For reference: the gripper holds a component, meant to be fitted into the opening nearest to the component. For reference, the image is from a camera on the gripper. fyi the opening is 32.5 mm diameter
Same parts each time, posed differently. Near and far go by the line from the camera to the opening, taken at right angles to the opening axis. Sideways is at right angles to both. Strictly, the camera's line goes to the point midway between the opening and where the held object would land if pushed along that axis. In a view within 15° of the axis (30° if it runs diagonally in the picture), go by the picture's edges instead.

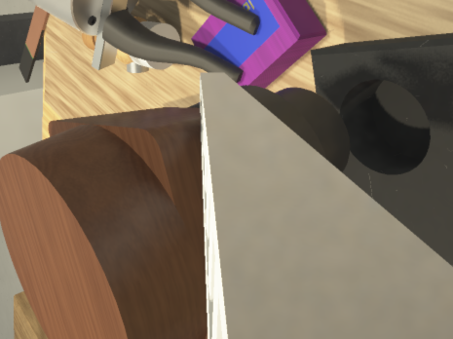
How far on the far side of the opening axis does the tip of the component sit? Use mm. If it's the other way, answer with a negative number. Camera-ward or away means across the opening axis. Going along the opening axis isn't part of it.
+7.2
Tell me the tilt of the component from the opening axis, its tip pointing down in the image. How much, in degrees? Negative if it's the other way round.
-7
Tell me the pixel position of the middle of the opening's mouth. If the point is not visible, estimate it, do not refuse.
[381, 127]

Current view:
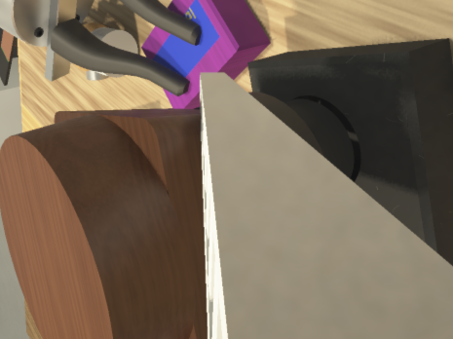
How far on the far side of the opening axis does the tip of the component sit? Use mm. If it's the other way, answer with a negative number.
0.0
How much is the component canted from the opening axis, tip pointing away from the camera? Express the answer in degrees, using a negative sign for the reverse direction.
0
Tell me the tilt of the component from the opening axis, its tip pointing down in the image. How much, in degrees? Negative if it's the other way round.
0
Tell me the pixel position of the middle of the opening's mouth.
[315, 144]

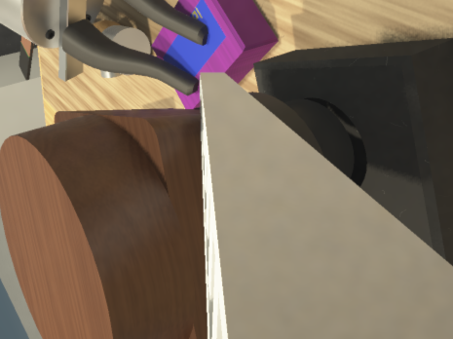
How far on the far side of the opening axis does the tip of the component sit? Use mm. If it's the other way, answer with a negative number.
+1.7
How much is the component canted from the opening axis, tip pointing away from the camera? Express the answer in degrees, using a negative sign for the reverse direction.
+4
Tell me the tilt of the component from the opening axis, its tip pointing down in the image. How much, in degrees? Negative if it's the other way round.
+1
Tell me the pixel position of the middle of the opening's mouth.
[322, 147]

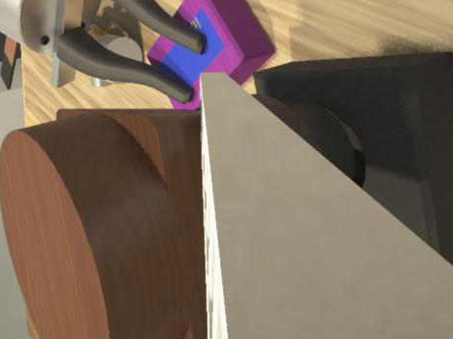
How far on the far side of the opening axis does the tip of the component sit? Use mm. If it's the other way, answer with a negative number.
-2.0
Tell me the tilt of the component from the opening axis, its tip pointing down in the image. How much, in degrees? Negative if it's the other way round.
+1
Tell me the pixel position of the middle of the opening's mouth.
[320, 155]

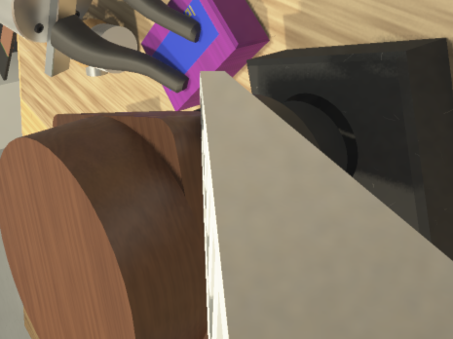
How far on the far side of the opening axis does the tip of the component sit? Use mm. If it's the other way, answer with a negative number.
+2.1
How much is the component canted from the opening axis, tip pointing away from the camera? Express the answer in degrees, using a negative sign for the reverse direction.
+4
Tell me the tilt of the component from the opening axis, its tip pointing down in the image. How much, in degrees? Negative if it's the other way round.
-1
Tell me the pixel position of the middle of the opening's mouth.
[313, 142]
